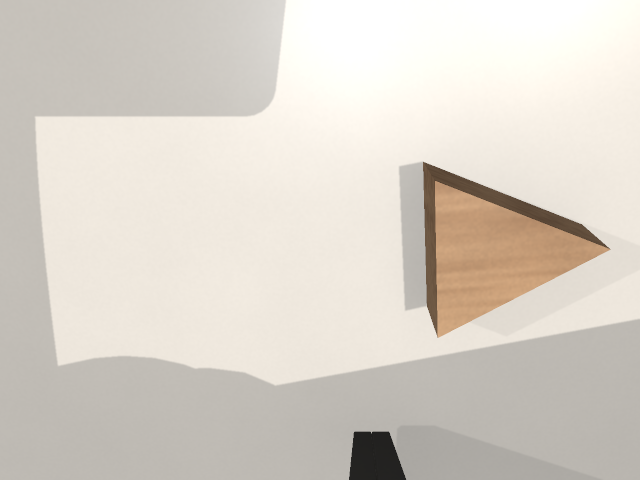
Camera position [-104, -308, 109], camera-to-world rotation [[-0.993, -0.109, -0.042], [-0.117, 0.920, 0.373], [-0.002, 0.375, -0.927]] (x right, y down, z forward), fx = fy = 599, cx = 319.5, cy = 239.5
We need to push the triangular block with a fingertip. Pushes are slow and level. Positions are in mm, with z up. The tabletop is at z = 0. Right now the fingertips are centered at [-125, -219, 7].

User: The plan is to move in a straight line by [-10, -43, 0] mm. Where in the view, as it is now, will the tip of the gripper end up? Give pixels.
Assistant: [456, 280]

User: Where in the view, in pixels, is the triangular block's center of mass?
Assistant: [485, 245]

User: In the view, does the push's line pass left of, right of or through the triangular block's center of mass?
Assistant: Left of it

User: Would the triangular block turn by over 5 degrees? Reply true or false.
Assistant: true

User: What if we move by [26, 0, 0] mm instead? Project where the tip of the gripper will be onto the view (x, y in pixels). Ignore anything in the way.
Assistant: [248, 445]

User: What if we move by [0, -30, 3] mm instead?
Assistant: [393, 344]
